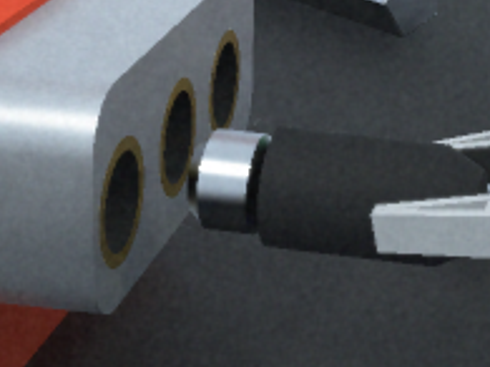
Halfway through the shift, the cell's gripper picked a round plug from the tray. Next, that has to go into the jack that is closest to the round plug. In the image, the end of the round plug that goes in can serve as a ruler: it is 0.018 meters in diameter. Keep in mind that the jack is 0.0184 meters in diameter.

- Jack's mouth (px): [122, 201]
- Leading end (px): [198, 177]
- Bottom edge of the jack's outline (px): [115, 254]
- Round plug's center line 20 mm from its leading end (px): [308, 189]
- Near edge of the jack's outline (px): [105, 200]
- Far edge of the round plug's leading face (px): [208, 178]
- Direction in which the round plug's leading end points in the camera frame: [-0.99, -0.11, 0.08]
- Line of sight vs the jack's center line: 72.5°
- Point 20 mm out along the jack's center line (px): [234, 213]
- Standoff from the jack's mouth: 11.6 mm
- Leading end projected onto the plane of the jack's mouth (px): [135, 170]
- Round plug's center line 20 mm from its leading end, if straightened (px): [309, 188]

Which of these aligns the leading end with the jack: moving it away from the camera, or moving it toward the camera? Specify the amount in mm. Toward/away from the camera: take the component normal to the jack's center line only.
5.1 mm toward

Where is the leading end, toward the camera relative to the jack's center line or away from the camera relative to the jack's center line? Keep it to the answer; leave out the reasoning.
Away
